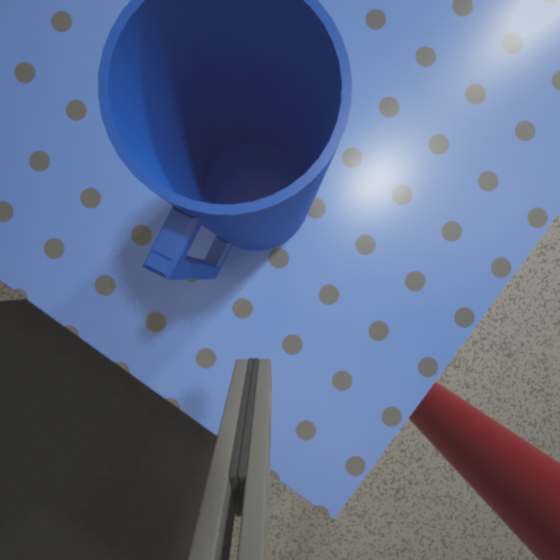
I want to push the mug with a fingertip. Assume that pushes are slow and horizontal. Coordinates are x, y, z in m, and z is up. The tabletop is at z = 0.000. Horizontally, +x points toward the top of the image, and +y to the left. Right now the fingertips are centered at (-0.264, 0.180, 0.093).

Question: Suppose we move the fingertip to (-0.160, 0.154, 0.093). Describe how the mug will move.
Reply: It slides, and turns counterclockwise by about 35° (seen from above).

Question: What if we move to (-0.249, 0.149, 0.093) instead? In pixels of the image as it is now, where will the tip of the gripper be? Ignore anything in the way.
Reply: (333, 335)

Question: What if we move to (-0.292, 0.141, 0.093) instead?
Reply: (351, 443)

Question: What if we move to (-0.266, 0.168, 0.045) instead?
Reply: (282, 343)

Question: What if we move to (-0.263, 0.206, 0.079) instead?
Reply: (200, 359)
